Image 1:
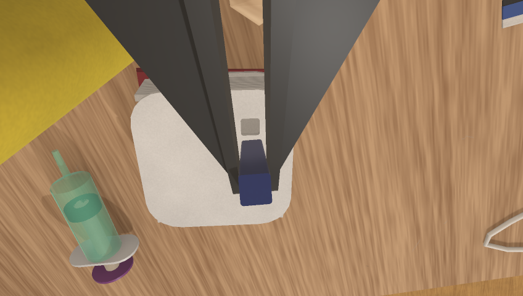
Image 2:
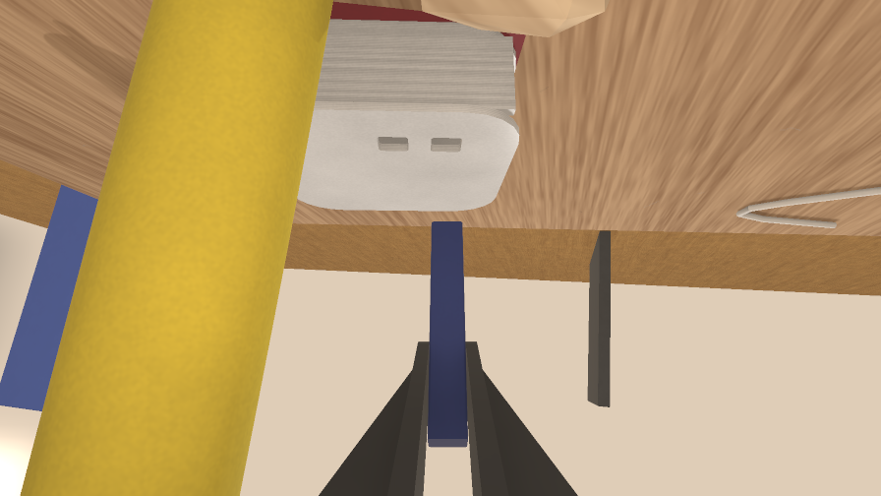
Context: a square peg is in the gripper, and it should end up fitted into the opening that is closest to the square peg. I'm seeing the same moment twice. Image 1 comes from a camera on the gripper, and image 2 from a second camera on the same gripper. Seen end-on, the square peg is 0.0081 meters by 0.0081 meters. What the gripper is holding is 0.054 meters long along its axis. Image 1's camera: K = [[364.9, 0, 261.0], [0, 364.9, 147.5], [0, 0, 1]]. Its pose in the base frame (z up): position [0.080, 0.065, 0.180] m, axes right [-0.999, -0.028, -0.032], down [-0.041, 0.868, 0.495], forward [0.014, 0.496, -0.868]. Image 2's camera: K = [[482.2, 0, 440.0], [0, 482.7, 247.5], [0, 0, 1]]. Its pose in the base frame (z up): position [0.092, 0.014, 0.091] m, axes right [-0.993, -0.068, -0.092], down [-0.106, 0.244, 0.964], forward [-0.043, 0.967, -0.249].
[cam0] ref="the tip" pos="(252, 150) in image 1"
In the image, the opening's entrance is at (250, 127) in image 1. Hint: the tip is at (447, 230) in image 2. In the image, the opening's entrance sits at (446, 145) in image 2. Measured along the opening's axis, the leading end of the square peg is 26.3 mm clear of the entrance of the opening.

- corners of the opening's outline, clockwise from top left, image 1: (240, 118), (259, 118), (259, 135), (241, 135)
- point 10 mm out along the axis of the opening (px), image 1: (251, 137)
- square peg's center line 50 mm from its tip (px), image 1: (255, 185)
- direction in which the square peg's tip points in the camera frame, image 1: [-0.04, -0.18, 0.98]
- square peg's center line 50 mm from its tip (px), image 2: (447, 424)
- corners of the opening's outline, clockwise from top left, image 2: (431, 137), (462, 138), (460, 152), (430, 151)
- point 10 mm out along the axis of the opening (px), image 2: (446, 177)
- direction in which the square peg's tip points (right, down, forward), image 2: [0.00, -0.83, 0.55]
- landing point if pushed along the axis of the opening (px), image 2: (446, 140)
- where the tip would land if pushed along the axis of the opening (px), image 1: (250, 121)
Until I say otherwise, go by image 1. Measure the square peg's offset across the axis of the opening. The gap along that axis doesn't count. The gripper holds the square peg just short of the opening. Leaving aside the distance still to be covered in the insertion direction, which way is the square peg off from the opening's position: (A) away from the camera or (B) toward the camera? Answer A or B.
B
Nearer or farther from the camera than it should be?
nearer
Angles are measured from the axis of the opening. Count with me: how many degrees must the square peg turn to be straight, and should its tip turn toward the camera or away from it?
19.2 degrees, toward the camera.
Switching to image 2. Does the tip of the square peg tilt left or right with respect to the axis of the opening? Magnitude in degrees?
0.0°
